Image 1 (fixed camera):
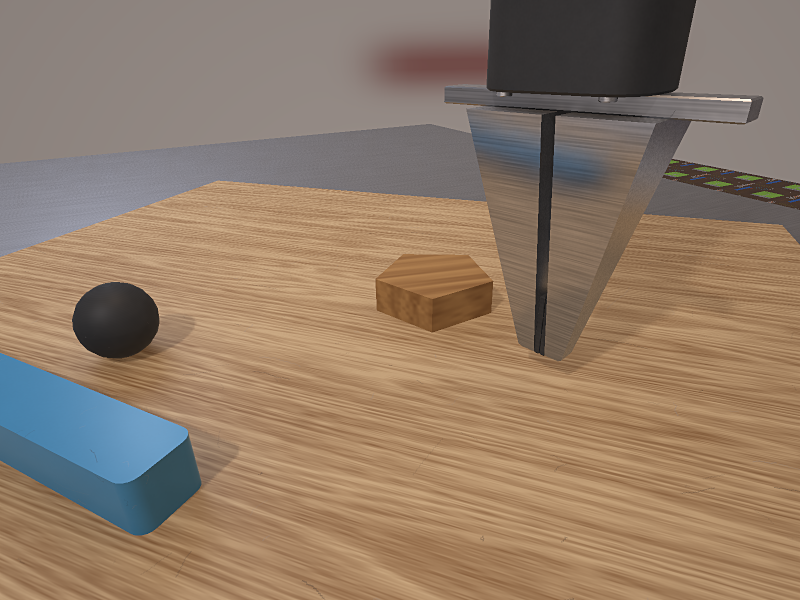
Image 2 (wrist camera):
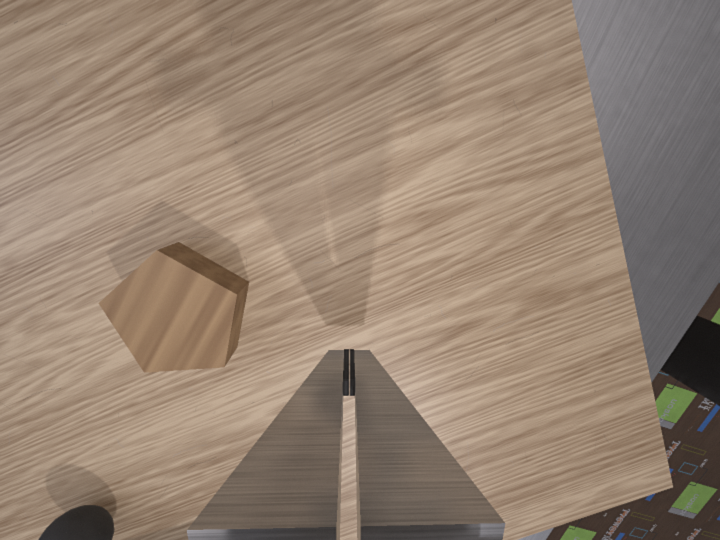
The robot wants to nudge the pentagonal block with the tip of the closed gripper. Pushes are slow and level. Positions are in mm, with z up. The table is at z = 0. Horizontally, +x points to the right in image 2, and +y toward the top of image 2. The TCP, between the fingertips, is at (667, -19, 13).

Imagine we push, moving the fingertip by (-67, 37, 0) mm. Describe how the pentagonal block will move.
It slides, and turns counterclockwise by about 35° (seen from above).

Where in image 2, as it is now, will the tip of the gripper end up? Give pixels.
(195, 283)

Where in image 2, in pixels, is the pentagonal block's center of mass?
(182, 311)

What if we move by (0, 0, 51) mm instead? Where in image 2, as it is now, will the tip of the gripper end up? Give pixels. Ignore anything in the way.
(348, 436)

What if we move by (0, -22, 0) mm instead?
(349, 395)

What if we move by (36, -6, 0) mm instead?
(423, 366)

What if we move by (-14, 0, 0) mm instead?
(318, 356)
